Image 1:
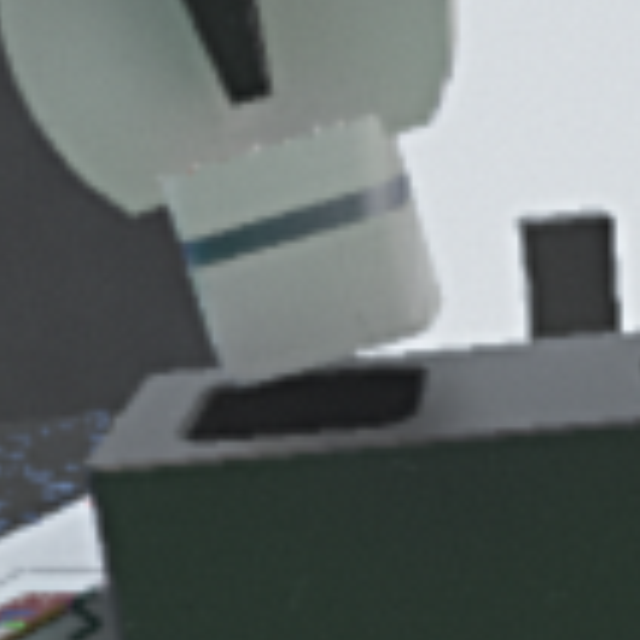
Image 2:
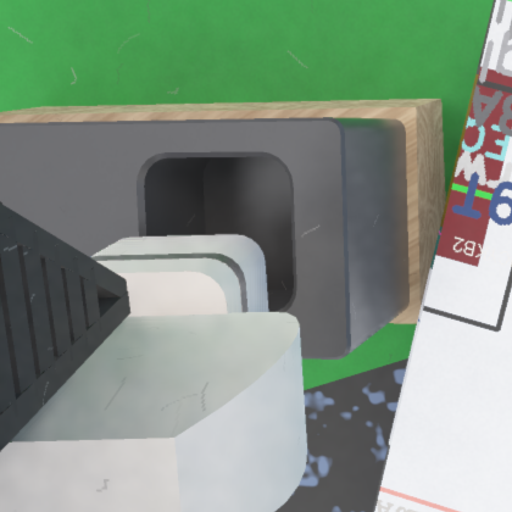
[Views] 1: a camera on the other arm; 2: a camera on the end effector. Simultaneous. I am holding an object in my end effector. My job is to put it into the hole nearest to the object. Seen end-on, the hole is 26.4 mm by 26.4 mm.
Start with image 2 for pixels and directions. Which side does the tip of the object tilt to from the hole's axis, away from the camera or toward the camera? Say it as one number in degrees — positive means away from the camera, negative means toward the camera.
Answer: +8
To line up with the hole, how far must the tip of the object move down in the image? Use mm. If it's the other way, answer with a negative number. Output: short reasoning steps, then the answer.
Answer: Tip at (191, 310), hole at (215, 235)
Gap along the axis ≈ 3.3 mm
Pushed straight in, it lands at (201, 306)
Its miss has a component of 62.5 px down in the image
Scale that way ≈ 5.9 px/mm
Offset = 62.5 / 5.9 = 10.6 mm
Answer: -10.6
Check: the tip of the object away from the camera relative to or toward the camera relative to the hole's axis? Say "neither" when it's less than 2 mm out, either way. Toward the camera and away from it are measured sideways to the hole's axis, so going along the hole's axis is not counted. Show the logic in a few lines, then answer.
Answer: Image 2: tip at (191, 310), hole at (215, 235)
Image 1: tip at (339, 347), hole at (305, 401)
Let g be the gap along the axis, d the offset away from image 2's camera, and s the offset downward in image 2
s ≈ 10.6 mm
In image 2 it looks 6.9 mm out along the axis: 0.46 g + 0.89 d - 0.06 s = 6.9
In image 1 it looks 6.1 mm out along the axis: 0.97 g + 0.04 d + 0.25 s = 6.1
Solving: g = 3.3 mm, d = 6.8 mm
Answer: away
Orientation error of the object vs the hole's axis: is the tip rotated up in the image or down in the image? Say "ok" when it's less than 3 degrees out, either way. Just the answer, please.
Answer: up
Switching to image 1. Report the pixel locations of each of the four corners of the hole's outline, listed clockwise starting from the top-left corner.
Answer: (212, 382), (423, 363), (408, 423), (176, 443)
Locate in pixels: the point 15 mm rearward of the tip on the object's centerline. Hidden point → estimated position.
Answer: (303, 227)
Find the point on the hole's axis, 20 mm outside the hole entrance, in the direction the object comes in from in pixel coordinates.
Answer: (282, 232)
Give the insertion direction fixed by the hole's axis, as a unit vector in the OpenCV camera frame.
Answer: [0.11, 0.92, 0.38]
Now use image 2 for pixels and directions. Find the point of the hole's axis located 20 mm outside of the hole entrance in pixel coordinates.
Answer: (153, 252)
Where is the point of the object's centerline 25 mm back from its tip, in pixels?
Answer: (138, 362)
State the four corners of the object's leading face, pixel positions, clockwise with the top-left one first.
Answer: (110, 239), (261, 236), (271, 378), (124, 382)
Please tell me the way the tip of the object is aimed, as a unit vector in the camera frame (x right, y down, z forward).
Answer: [-0.01, -0.19, 0.98]
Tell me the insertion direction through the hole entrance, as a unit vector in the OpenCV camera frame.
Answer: [0.17, -0.09, 0.98]
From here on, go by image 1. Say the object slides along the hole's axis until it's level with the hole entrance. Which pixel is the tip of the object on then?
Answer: (342, 373)
